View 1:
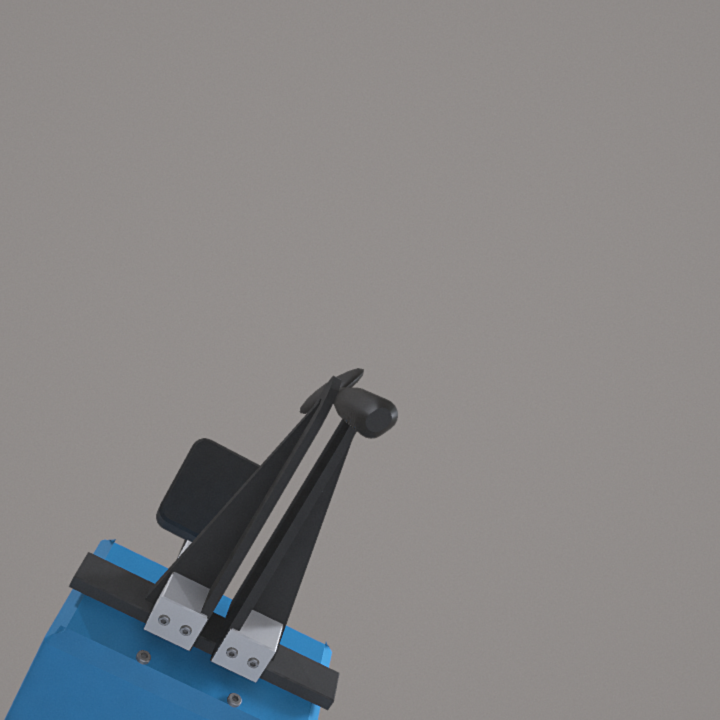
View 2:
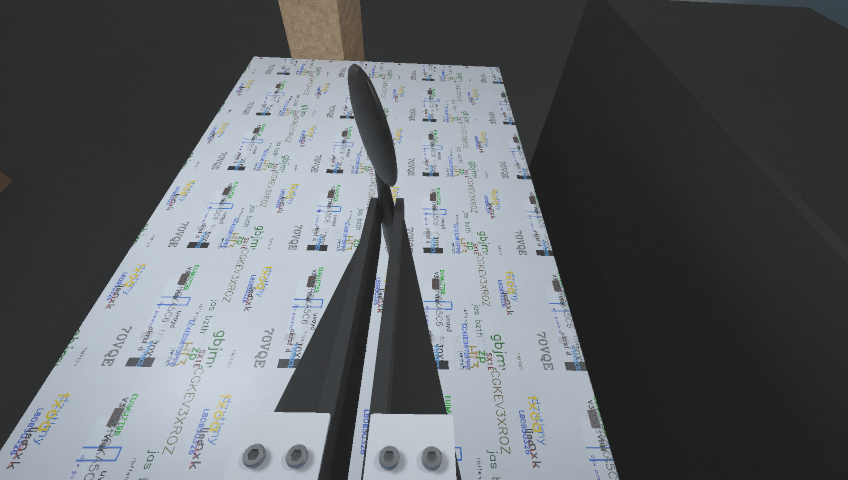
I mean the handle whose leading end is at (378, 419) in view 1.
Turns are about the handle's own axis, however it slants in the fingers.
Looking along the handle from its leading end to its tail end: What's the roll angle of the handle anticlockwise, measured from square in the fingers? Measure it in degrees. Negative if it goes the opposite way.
-28
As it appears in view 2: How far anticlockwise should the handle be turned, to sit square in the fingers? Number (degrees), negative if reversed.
-28
